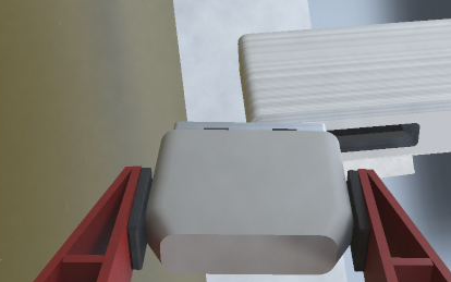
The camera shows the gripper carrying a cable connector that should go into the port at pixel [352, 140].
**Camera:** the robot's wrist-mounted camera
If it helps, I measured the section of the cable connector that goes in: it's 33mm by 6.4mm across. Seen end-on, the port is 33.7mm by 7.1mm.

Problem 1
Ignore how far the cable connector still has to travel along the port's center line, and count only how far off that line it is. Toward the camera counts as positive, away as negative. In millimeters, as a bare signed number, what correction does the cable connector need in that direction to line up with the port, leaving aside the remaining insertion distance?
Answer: -18.1
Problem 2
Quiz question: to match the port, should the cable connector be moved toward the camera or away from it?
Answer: Away from it
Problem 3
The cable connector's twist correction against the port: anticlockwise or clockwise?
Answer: The twist correction is anticlockwise.
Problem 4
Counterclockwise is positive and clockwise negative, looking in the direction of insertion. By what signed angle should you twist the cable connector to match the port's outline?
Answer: +3°
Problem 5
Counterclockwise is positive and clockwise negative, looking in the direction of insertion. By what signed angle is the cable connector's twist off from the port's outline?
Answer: -3°
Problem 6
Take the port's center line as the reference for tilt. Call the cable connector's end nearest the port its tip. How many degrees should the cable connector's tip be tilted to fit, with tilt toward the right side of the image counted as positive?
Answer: -5°
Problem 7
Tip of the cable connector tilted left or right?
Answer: Right
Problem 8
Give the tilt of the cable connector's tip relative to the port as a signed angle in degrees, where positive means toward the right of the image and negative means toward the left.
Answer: +5°
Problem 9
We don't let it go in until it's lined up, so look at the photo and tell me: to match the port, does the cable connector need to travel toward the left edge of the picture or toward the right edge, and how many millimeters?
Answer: Toward the right edge, 22.6 mm
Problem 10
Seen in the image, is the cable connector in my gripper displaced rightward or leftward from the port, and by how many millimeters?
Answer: Leftward, 22.6 mm
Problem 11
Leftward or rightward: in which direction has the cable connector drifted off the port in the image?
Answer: Leftward
